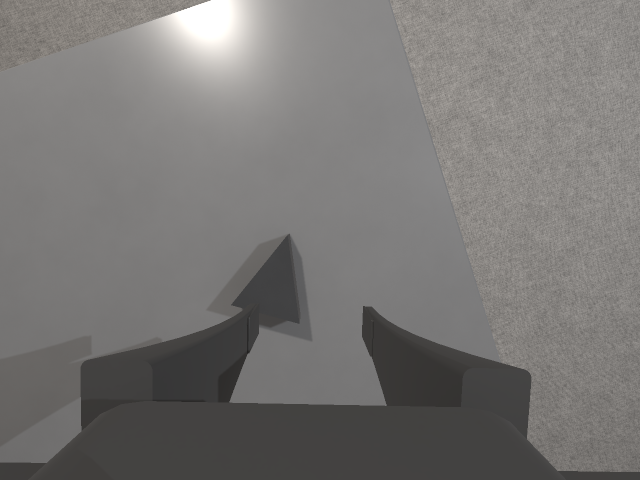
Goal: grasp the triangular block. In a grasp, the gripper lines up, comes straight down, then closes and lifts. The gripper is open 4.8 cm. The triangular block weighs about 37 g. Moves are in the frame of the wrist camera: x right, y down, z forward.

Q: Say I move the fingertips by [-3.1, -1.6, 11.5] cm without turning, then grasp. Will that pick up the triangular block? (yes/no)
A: yes
